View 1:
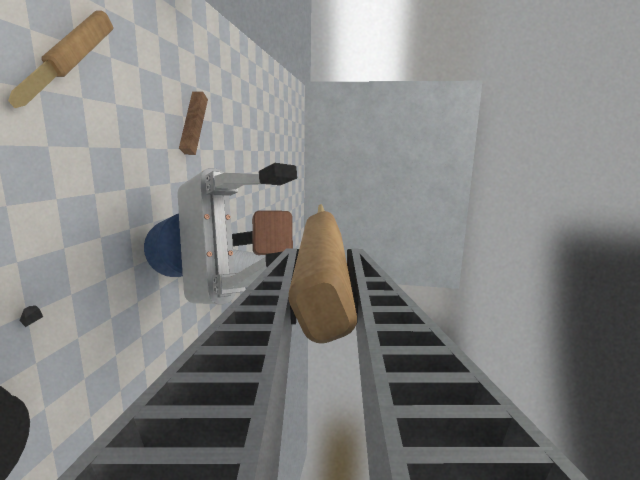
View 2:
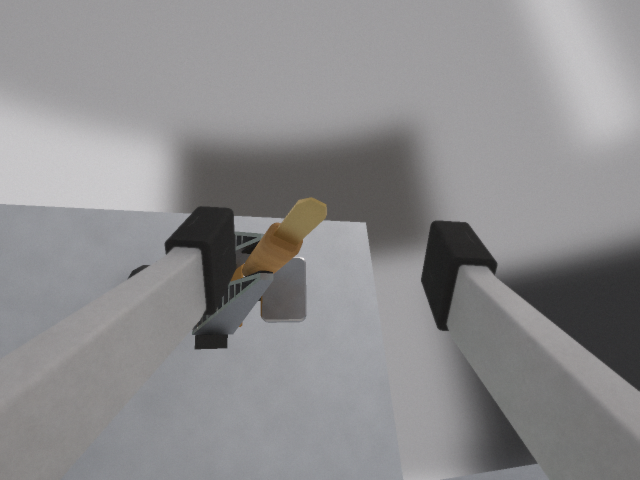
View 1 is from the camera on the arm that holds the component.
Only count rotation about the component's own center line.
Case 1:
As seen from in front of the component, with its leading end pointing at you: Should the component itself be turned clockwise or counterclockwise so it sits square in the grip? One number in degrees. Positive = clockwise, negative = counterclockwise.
-22.6
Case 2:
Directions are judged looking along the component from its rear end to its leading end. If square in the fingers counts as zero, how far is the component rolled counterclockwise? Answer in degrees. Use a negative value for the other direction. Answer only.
22.6
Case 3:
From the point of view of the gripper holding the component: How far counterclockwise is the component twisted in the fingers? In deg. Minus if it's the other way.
22.6
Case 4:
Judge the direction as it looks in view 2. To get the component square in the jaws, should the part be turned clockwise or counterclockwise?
counterclockwise
